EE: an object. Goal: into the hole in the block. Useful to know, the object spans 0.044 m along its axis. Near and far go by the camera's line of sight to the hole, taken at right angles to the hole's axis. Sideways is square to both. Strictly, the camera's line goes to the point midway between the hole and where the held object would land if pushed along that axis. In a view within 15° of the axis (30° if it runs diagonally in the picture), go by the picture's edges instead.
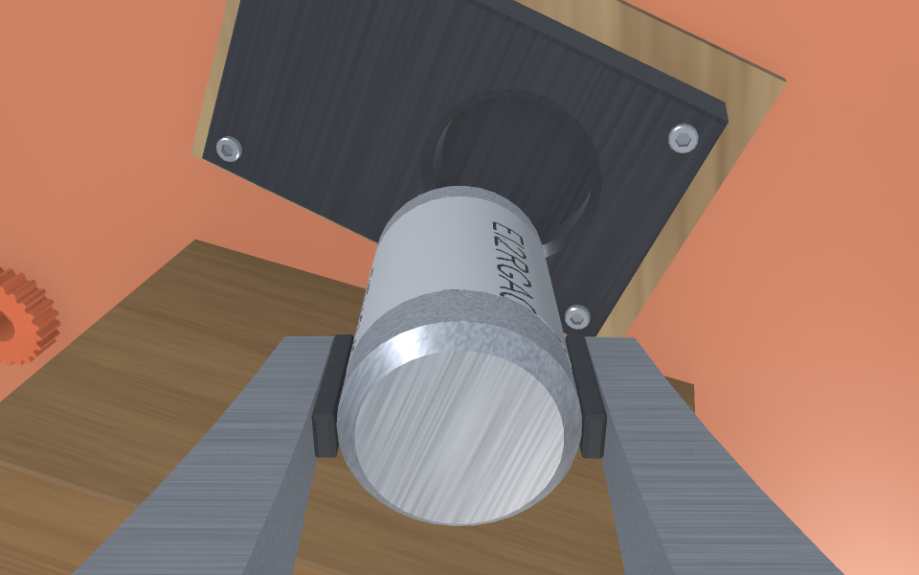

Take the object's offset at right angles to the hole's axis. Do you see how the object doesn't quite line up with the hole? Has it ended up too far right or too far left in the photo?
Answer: It's ended up too far left.
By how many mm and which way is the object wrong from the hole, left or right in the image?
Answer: 1.2 mm left
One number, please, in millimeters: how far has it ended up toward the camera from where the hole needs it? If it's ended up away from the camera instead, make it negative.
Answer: +1.6 mm
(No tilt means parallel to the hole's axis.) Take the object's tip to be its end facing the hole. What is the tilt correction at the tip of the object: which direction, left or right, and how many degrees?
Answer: Right, 10°
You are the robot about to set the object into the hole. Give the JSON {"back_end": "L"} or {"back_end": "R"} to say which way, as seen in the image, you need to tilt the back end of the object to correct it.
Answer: {"back_end": "L"}
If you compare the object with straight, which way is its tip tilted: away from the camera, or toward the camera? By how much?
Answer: Away from the camera, 9 degrees
